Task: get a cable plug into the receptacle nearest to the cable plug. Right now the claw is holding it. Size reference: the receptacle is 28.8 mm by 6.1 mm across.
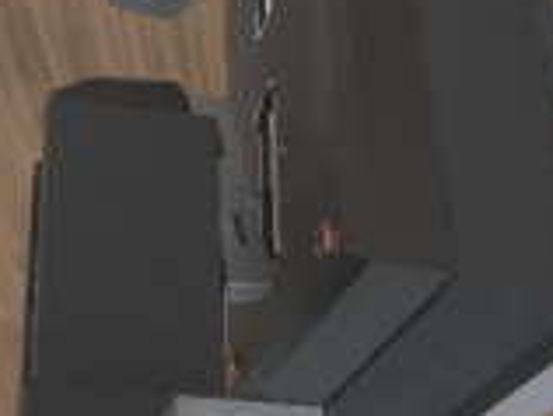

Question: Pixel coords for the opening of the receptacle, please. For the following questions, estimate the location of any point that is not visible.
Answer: (268, 176)
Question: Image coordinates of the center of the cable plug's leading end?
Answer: (242, 195)
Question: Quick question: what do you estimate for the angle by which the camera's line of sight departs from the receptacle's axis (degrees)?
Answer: 74
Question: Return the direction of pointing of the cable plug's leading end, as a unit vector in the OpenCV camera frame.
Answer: [0.94, 0.02, 0.33]
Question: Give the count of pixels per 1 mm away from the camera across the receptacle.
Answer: 2.0
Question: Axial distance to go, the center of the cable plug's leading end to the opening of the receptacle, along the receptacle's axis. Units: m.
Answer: 0.0047 m
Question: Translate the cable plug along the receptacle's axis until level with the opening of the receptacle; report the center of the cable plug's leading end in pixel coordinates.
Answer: (276, 200)
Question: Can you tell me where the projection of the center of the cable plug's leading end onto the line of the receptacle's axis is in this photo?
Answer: (235, 171)
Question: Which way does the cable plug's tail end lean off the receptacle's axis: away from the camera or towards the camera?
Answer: Towards
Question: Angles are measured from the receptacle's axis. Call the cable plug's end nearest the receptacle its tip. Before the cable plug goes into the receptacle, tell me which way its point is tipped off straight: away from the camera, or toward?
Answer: Away
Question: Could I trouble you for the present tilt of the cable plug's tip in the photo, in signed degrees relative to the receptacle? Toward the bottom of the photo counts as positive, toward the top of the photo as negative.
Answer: -7°
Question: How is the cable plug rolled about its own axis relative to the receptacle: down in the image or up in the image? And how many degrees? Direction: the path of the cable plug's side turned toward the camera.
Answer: 2 degrees down
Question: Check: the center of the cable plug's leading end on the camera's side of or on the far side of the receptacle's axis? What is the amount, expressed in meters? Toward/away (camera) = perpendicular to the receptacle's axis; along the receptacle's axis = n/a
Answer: 0.0059 m to the camera's side
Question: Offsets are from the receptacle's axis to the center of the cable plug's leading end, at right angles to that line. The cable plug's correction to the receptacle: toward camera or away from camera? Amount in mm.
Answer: Away from camera, 5.9 mm.
